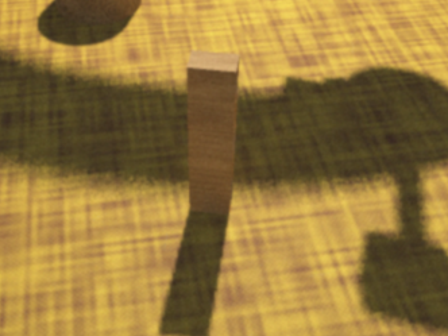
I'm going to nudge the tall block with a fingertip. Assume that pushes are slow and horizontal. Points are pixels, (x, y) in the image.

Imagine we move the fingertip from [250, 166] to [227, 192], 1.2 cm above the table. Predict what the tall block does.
It slides, and turns clockwise by about 55° (seen from above).
